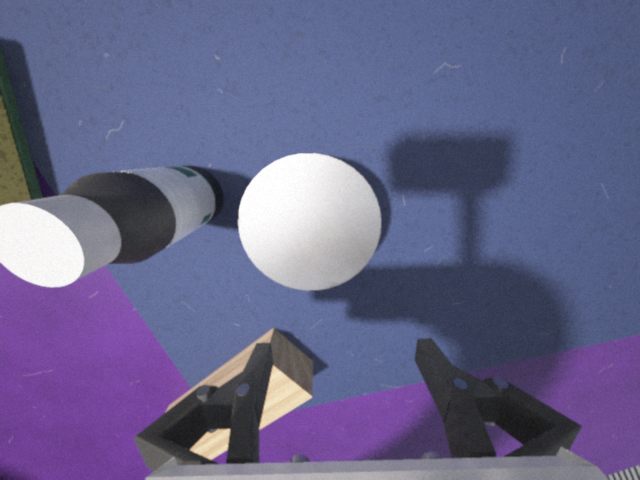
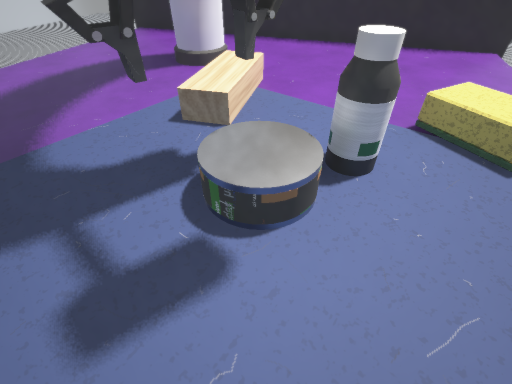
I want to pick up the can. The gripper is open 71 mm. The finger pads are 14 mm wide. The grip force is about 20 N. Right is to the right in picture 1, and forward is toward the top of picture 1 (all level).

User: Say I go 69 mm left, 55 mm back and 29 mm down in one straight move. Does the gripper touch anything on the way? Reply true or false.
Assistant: false
